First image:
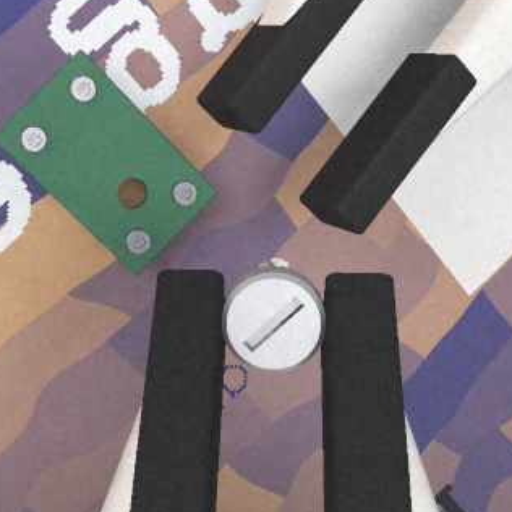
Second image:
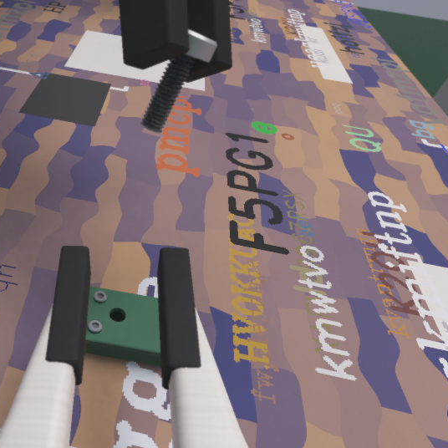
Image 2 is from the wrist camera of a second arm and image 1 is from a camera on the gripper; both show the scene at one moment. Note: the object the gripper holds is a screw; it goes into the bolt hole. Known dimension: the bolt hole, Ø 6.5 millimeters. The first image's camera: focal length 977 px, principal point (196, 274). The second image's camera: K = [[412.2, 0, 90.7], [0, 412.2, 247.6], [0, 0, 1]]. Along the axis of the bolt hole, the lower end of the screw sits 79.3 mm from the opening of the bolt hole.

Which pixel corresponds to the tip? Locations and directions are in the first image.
(274, 279)
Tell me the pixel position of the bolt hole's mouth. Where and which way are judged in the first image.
(132, 193)
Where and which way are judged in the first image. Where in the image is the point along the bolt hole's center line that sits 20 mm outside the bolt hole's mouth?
(155, 205)
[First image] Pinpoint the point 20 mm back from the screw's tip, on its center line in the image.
(273, 318)
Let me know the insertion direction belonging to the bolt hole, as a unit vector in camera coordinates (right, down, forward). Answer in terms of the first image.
[-0.28, -0.19, 0.94]
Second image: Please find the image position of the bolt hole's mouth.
(117, 314)
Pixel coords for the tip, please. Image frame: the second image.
(150, 128)
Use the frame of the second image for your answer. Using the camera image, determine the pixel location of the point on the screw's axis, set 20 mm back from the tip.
(189, 44)
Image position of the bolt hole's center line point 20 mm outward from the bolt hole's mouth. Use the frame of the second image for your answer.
(125, 282)
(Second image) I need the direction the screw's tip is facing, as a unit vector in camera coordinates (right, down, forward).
[-0.36, 0.79, 0.50]
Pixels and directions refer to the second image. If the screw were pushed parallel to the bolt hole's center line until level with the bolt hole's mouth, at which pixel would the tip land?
(111, 312)
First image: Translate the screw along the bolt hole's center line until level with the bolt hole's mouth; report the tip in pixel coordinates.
(139, 203)
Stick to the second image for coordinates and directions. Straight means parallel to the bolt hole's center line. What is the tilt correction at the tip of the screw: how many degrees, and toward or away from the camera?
16° away from the camera
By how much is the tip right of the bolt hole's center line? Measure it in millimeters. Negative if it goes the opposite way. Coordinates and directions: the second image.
-3
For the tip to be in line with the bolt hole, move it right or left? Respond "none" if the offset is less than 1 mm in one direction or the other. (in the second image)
Right
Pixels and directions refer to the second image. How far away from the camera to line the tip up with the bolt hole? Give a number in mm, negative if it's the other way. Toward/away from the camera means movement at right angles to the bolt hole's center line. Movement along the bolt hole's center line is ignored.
0
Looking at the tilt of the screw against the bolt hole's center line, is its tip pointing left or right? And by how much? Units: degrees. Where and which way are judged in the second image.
Left, 13°
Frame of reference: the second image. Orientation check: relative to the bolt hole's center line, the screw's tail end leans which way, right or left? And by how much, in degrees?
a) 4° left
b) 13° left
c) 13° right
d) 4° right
c
